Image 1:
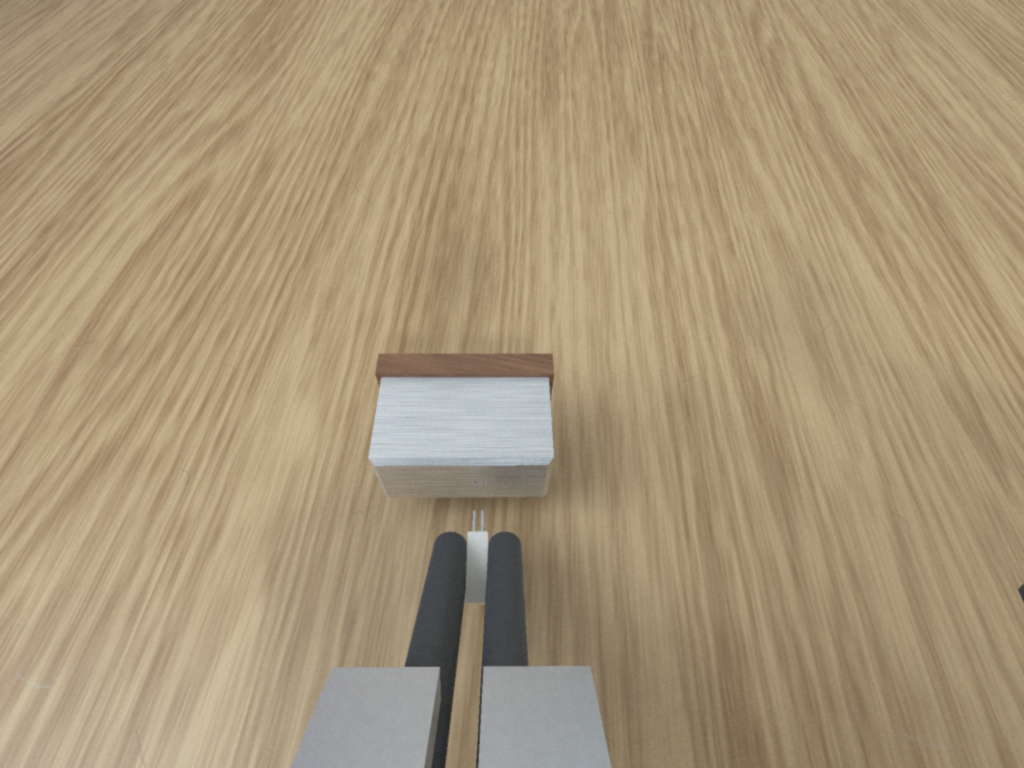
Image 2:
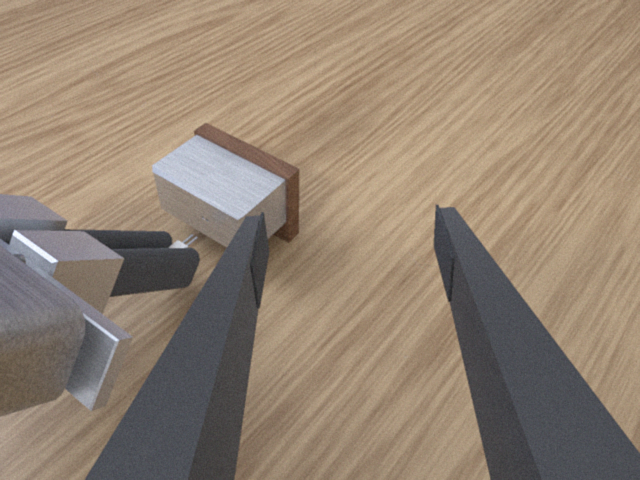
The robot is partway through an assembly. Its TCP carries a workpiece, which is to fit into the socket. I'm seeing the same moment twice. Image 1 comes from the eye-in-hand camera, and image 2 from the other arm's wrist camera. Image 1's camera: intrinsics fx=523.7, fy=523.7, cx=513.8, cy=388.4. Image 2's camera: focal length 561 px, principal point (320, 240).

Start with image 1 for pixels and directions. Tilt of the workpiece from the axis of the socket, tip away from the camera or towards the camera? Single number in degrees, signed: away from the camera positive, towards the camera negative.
1
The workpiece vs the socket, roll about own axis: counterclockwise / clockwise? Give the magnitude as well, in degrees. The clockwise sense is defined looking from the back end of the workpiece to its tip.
Can't tell exactly from this view: probably between 10 degrees clockwise and 35 degrees counterclockwise. A closer look or another angle would help.
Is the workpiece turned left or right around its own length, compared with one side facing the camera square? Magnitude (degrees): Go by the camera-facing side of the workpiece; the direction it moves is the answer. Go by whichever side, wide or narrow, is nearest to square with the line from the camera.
Can't tell exactly from this view: probably between 22 degrees left and 23 degrees right. I'd look again from closer, or from another side.
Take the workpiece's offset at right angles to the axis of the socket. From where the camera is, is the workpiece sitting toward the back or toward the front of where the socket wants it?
back
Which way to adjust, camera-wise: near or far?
Near.
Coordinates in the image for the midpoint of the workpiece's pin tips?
(478, 511)
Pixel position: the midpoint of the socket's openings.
(479, 482)
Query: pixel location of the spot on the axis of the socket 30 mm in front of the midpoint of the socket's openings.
(477, 580)
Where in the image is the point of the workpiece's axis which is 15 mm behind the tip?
(477, 558)
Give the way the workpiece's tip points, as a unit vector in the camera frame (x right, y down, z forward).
[-0.02, -0.82, 0.58]
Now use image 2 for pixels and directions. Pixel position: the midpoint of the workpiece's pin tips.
(194, 236)
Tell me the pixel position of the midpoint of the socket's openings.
(205, 218)
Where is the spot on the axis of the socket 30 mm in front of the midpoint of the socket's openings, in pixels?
(156, 258)
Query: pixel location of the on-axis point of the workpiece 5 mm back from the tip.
(187, 242)
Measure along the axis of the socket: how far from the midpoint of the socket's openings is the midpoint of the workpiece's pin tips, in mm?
7.1 mm
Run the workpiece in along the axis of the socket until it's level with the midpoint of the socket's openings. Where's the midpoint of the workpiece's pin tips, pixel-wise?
(205, 227)
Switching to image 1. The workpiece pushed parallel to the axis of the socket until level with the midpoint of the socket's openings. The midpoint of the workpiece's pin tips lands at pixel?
(478, 490)
